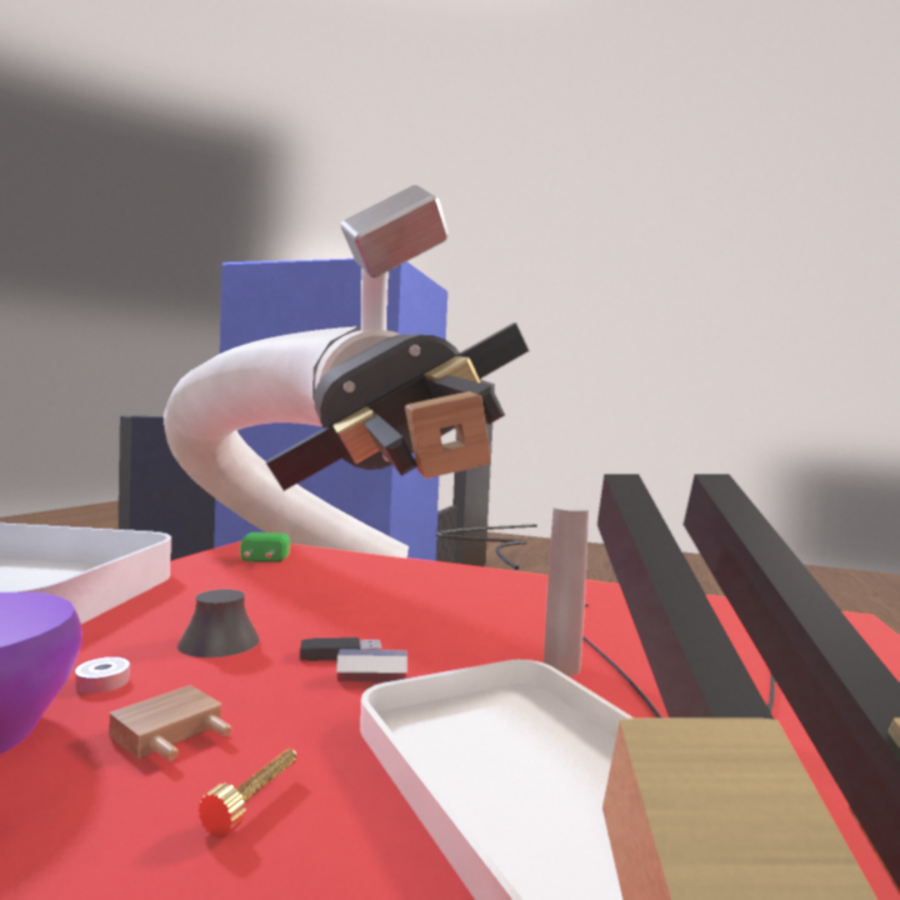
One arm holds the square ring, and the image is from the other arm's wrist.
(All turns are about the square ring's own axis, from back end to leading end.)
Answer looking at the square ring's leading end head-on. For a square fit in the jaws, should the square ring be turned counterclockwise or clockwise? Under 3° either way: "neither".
counterclockwise
